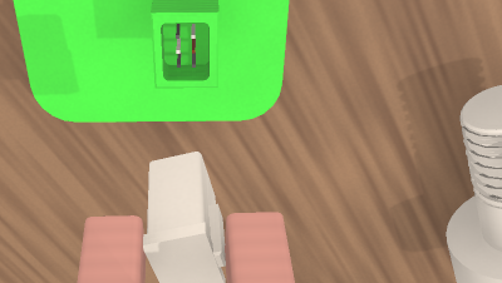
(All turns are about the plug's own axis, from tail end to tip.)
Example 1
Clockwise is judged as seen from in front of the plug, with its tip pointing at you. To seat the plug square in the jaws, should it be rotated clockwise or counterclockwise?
Counterclockwise
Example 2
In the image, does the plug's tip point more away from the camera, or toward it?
Away
